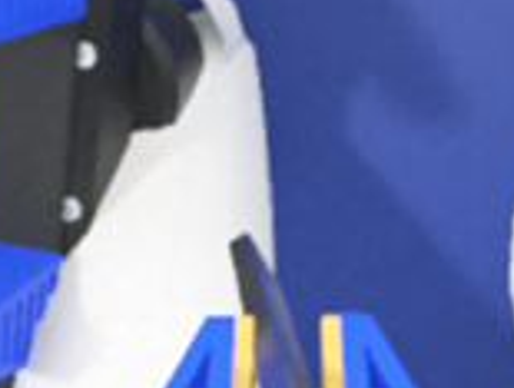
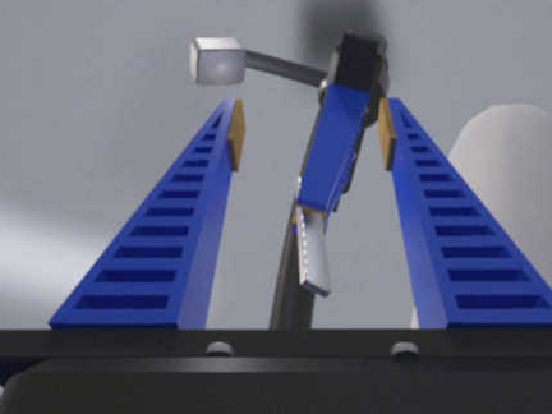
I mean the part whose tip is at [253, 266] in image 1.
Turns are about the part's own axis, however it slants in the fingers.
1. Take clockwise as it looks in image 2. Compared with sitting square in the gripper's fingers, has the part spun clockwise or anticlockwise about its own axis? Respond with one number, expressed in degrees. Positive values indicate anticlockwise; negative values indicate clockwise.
-27
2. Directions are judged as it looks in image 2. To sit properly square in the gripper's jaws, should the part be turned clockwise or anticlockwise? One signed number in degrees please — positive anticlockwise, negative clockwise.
27
